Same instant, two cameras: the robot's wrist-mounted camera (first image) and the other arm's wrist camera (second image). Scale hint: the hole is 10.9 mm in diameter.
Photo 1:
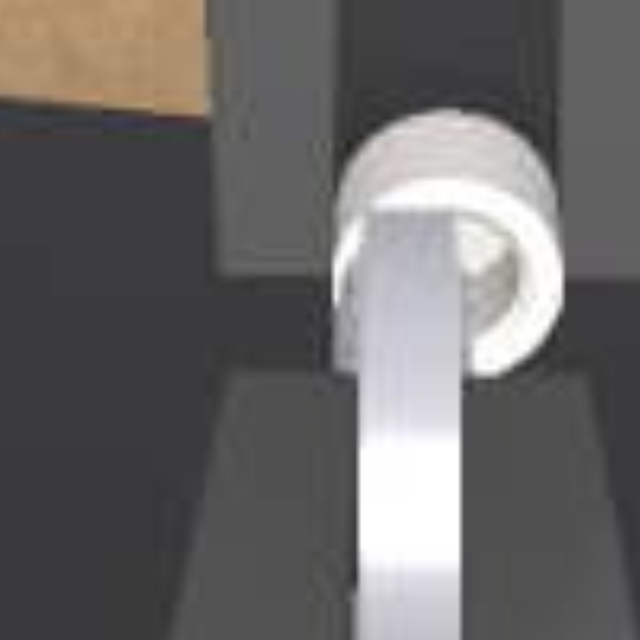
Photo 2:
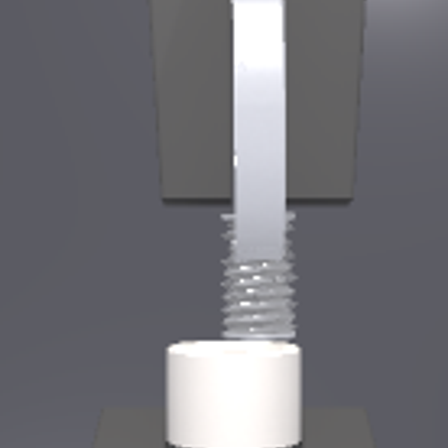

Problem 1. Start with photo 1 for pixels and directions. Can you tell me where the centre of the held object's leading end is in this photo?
[403, 289]
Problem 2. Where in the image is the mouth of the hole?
[448, 286]
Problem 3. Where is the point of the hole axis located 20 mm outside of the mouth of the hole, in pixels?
[450, 424]
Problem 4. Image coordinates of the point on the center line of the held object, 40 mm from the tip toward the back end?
[407, 600]
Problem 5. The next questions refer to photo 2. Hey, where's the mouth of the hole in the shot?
[234, 346]
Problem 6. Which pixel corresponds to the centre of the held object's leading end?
[259, 337]
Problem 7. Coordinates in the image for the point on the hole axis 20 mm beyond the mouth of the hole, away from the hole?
[234, 193]
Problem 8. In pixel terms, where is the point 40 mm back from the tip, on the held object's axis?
[256, 28]
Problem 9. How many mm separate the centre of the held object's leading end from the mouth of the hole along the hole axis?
1.3 mm
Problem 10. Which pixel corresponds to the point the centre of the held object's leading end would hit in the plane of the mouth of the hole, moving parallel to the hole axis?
[259, 346]
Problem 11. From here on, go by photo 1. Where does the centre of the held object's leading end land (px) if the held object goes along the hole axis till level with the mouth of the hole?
[404, 282]
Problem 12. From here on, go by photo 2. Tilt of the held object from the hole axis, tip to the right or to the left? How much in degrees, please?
Right, 1 degree
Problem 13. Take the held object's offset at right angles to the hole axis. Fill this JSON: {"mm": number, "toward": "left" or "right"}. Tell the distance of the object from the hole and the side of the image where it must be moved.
{"mm": 3.3, "toward": "left"}
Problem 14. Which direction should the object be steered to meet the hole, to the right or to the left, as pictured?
It should be steered to the left.
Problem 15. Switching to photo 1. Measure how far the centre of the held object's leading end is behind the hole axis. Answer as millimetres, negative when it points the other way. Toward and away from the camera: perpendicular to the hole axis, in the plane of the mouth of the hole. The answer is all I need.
-0.4
